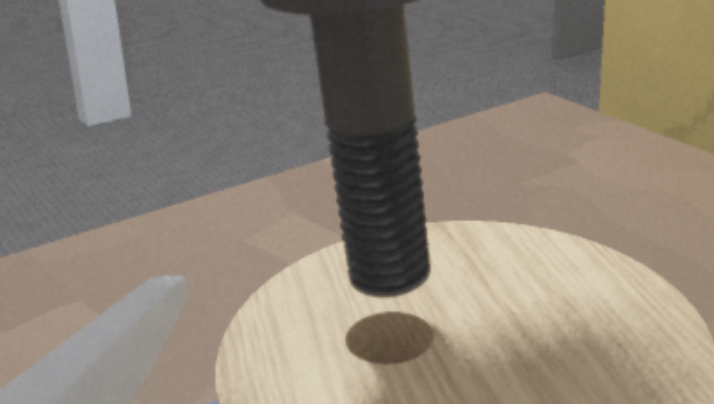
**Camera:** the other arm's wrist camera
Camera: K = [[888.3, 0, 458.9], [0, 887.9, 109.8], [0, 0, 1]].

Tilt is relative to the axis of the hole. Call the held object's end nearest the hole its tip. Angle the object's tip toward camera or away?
toward
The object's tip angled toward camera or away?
away
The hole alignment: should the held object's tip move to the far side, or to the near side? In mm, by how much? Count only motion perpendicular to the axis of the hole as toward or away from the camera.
Near side, 2.3 mm
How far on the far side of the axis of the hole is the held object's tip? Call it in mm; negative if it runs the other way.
2.3
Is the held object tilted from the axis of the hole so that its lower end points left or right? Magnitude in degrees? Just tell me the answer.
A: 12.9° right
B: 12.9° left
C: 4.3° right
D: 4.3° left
C
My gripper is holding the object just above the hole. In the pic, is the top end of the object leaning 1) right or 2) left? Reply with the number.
2
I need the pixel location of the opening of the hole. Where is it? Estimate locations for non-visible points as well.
(389, 336)
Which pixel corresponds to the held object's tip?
(390, 274)
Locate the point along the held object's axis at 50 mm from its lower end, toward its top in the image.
(365, 76)
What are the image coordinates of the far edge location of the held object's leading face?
(389, 254)
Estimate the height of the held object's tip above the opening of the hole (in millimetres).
15.5 mm
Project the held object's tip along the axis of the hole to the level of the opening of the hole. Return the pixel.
(392, 330)
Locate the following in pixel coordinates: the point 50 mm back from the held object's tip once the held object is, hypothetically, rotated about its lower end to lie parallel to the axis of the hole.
(382, 72)
